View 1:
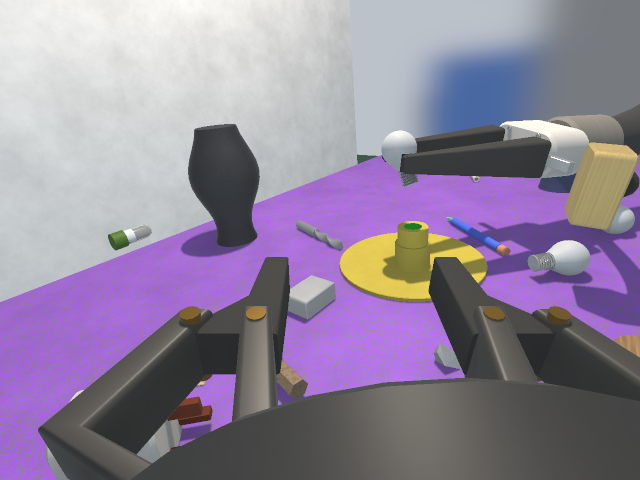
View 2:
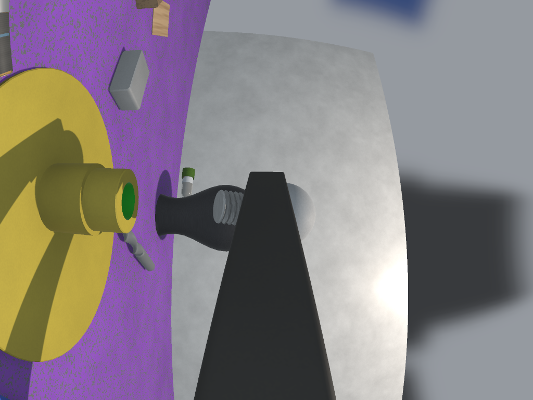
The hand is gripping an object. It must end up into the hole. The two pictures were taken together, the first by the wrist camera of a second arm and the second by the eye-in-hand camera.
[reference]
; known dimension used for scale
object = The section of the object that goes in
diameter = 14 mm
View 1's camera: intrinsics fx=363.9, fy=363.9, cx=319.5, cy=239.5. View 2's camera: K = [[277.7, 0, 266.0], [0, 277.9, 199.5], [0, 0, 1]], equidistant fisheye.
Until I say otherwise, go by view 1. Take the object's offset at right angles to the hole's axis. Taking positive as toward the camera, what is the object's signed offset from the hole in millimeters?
-1 mm
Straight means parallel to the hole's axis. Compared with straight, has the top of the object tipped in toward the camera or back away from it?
It has tipped 10 degrees back away from the camera.
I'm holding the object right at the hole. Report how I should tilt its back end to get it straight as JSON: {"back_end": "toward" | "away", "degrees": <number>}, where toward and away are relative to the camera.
{"back_end": "toward", "degrees": 10}
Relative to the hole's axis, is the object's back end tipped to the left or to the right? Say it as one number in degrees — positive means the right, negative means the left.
-19
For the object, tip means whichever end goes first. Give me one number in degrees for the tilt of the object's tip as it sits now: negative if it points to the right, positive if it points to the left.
-19°
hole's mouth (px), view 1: [412, 226]
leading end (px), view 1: [411, 184]
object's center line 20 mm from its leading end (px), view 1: [403, 161]
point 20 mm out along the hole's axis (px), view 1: [413, 204]
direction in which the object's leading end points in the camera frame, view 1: [0.36, 0.92, 0.15]
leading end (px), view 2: [217, 206]
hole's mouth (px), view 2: [128, 201]
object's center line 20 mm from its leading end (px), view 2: [261, 211]
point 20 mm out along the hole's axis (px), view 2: [174, 203]
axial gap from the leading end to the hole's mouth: 37 mm
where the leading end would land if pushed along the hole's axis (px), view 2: [130, 202]
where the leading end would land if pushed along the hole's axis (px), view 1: [410, 226]
